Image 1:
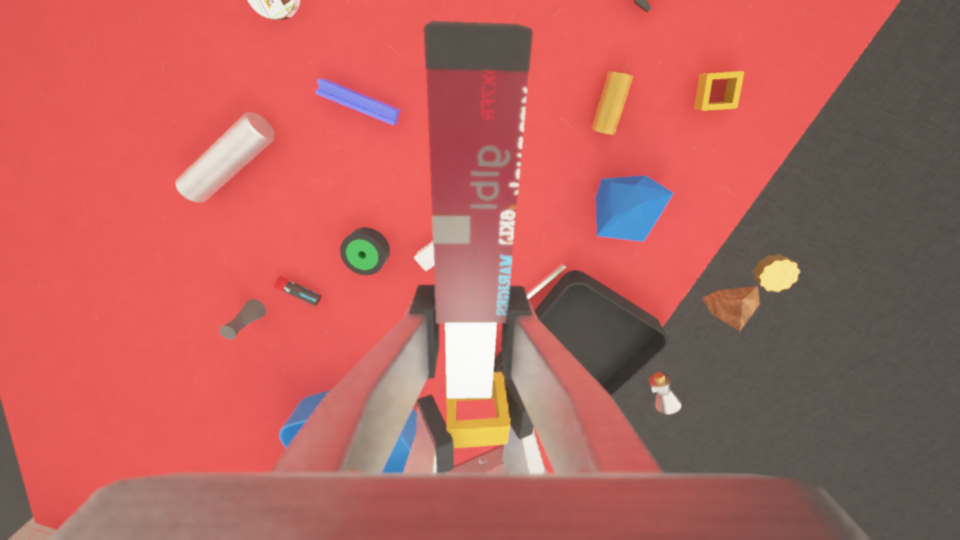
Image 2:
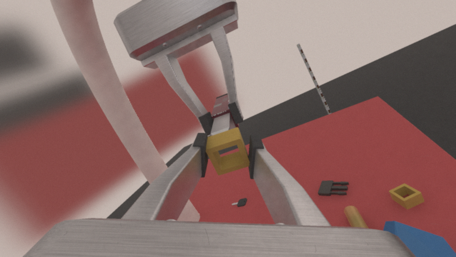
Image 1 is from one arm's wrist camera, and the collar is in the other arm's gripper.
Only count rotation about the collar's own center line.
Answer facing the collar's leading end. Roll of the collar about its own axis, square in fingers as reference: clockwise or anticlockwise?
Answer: clockwise
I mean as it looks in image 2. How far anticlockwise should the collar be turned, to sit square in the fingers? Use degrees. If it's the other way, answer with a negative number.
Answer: -21
